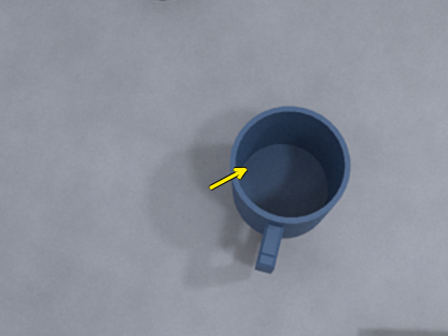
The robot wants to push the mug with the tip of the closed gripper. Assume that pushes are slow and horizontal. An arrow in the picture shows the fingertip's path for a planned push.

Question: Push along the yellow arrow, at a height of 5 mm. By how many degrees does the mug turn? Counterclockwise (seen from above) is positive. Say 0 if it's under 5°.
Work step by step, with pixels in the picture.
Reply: The push goes from (211, 187) to (244, 169).
In the picture, it goes mostly right.
The center of mass is at (283, 187). Projected to the push's height, it's at (280, 195).
The push's line passes above the center of mass.
Pushing right, above the center of mass, turns it clockwise.
Answer: -21
